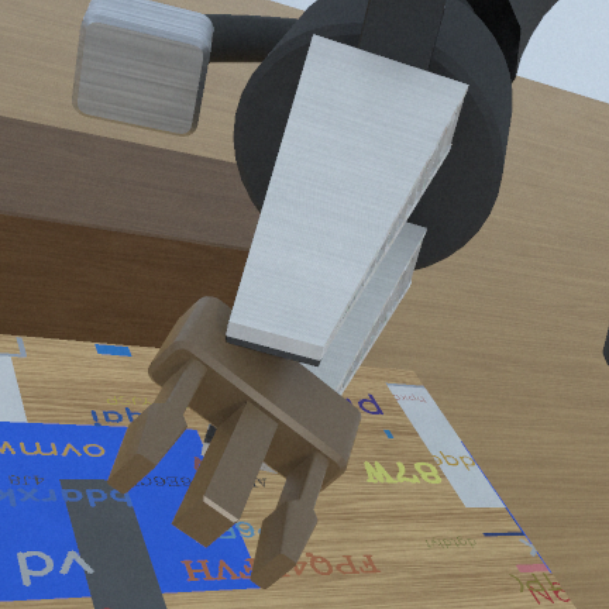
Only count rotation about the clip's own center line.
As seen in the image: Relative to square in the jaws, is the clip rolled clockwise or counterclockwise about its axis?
clockwise

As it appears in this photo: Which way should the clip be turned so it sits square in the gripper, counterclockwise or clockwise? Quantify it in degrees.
29° counterclockwise

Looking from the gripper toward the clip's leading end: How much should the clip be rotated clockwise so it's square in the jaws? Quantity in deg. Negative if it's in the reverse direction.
29
